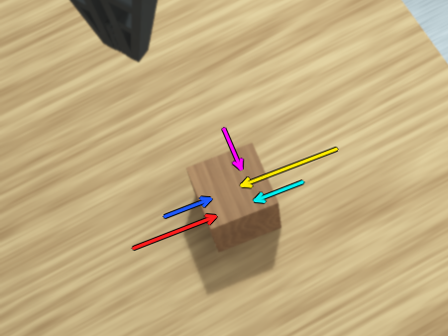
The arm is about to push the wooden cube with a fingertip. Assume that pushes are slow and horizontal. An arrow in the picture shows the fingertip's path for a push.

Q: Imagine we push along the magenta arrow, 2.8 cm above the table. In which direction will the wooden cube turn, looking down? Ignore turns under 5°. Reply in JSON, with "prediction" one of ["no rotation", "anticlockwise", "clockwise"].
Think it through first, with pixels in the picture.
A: The push goes from (223, 129) to (240, 168).
In the picture, it goes mostly down.
The center of mass is at (235, 198). Projected to the push's height, it's at (233, 191).
The push's line passes right of the center of mass.
Pushing down, right of the center of mass, turns it clockwise.
Answer: {"prediction": "clockwise"}
